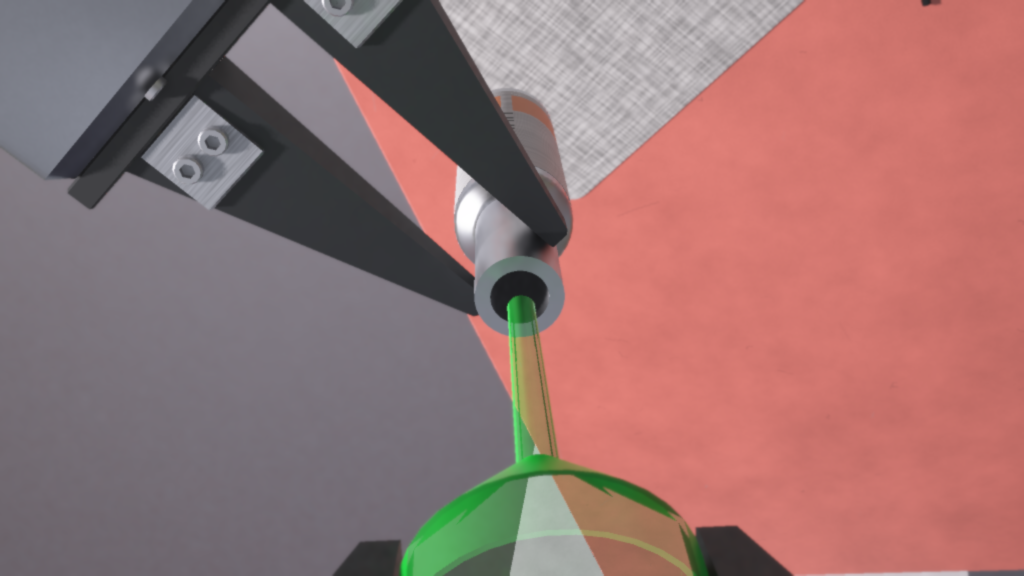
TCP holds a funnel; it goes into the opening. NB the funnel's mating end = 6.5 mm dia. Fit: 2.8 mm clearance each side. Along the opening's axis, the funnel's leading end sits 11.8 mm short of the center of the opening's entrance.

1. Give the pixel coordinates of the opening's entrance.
(519, 297)

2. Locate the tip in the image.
(521, 307)

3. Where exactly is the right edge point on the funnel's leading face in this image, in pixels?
(534, 306)

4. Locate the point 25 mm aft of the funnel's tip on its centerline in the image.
(529, 381)

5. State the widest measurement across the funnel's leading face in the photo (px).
27

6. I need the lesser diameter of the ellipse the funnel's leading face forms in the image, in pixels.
23

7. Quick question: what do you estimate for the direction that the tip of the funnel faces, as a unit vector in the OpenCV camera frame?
[-0.05, -0.48, 0.88]

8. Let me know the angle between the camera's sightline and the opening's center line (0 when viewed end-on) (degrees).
26

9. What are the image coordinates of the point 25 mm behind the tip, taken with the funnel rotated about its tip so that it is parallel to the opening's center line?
(526, 374)

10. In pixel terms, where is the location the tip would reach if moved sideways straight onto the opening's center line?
(521, 324)

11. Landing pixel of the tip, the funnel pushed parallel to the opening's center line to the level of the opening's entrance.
(519, 281)

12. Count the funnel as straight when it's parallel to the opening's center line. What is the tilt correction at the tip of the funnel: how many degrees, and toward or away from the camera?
3° away from the camera

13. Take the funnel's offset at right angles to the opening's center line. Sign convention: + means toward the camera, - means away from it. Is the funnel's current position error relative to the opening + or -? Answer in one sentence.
The error is +.

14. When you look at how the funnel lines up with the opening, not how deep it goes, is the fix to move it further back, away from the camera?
Yes

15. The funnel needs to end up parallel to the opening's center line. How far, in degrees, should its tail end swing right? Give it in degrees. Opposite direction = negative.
-1

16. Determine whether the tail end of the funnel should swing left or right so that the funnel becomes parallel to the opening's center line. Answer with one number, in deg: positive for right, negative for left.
-1

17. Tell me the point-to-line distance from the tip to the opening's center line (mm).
4

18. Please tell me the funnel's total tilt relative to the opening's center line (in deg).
3
